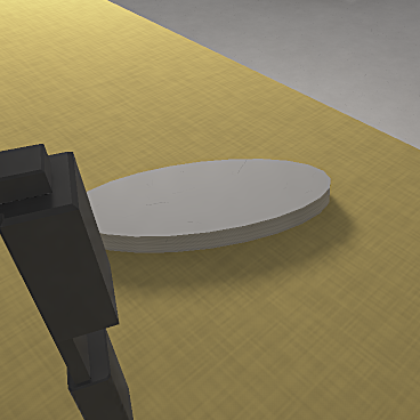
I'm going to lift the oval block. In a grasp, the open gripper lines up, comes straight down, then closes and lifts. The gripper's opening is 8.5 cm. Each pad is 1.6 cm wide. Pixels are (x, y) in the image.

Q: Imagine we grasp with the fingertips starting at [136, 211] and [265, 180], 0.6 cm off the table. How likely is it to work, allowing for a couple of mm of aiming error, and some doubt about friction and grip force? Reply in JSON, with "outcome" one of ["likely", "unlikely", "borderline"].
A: {"outcome": "unlikely"}
